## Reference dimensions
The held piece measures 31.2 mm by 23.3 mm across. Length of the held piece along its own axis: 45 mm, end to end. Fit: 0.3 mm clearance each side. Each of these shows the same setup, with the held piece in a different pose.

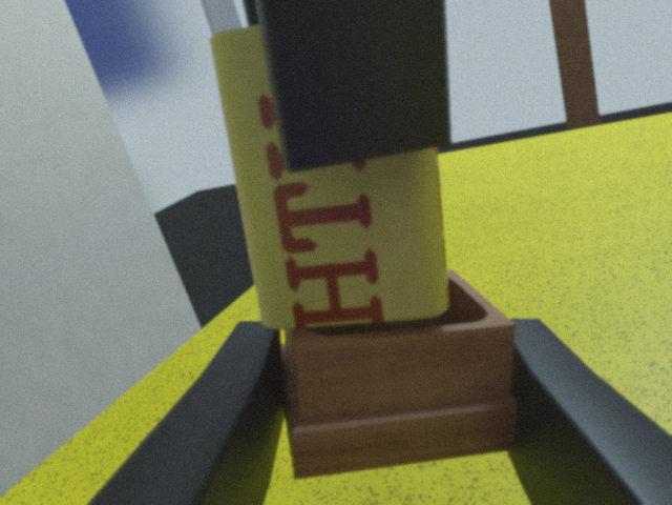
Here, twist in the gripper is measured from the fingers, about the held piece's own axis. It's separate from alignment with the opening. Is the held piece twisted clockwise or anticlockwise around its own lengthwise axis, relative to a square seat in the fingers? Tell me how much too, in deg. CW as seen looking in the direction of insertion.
15.6 deg clockwise
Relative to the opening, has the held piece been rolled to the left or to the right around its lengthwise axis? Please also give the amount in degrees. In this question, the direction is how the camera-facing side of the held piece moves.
15.7 deg left
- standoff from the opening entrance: 1.8 mm

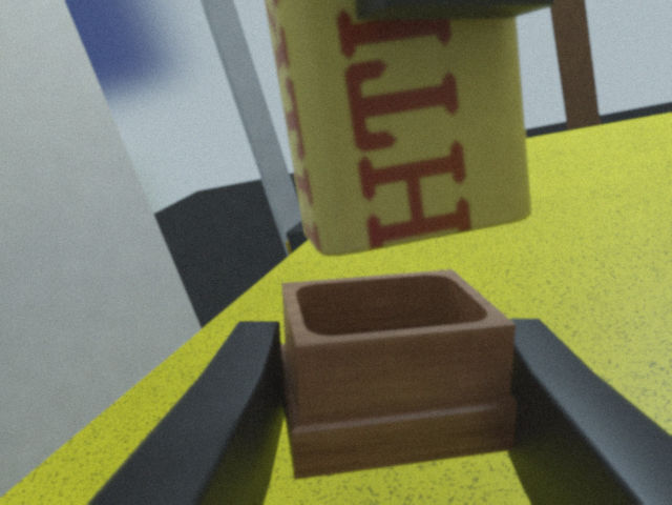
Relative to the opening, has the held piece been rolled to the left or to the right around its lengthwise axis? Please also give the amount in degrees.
0.3 deg right
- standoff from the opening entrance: 17.2 mm

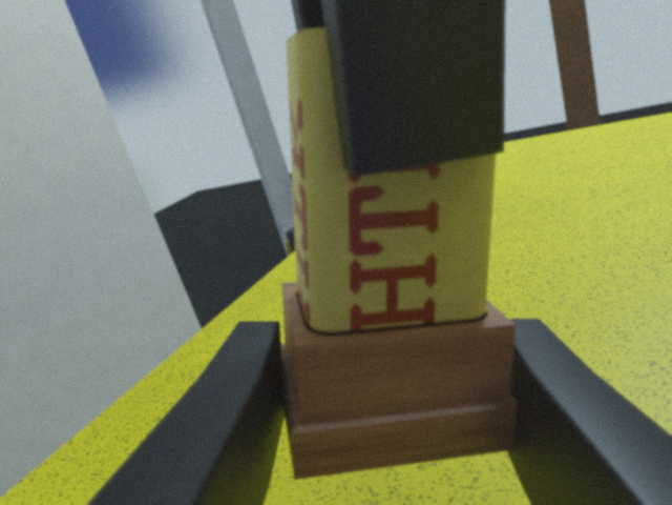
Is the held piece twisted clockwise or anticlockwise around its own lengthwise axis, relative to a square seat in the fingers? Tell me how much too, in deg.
0.0 deg
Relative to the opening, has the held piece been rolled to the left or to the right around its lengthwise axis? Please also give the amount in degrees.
0.0 deg
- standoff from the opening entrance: 0.2 mm

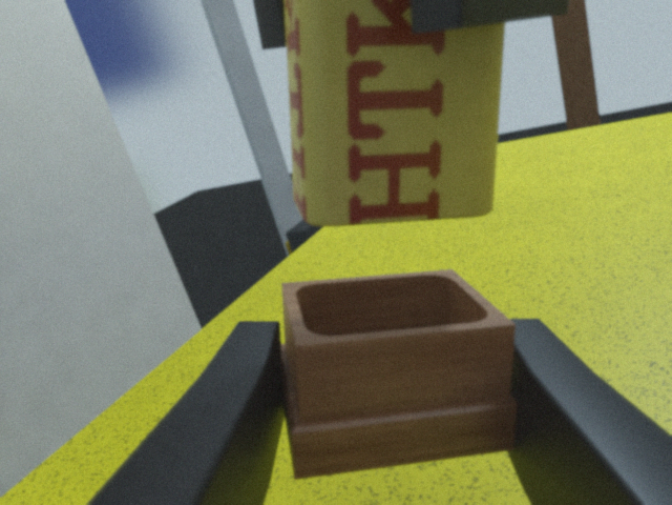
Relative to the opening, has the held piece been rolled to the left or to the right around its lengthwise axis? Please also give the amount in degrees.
0.0 deg
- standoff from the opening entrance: 17.7 mm

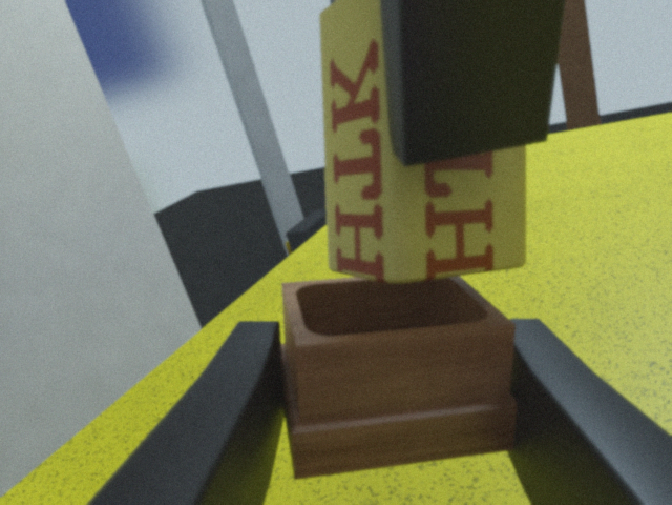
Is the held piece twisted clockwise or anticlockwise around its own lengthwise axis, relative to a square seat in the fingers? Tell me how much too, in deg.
19.1 deg anticlockwise
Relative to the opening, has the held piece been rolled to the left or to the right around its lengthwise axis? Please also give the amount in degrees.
19.6 deg right
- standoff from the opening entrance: 5.9 mm

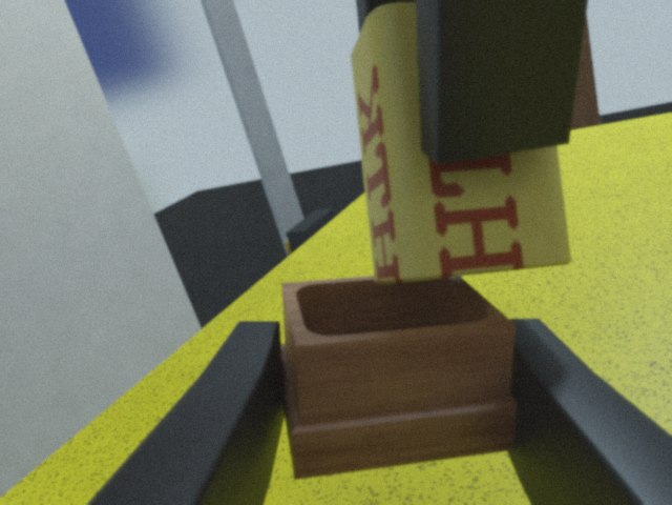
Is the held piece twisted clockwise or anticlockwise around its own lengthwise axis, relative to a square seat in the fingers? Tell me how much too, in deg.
0.4 deg anticlockwise
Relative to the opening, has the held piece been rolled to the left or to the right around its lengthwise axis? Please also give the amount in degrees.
0.3 deg right
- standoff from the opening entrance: 4.4 mm

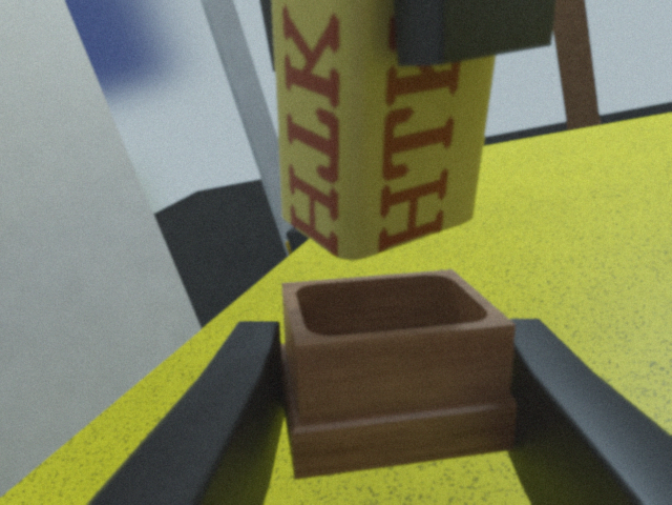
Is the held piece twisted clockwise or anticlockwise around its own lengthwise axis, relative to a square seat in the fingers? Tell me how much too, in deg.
0.5 deg clockwise
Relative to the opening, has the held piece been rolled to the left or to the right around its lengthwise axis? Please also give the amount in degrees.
24.4 deg right
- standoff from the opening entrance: 14.4 mm

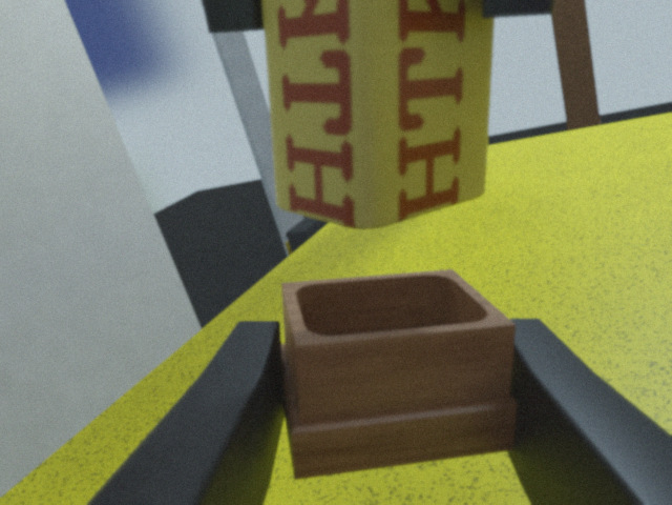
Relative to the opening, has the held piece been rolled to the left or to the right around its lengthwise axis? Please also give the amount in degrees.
32.1 deg right
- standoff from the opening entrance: 19.4 mm
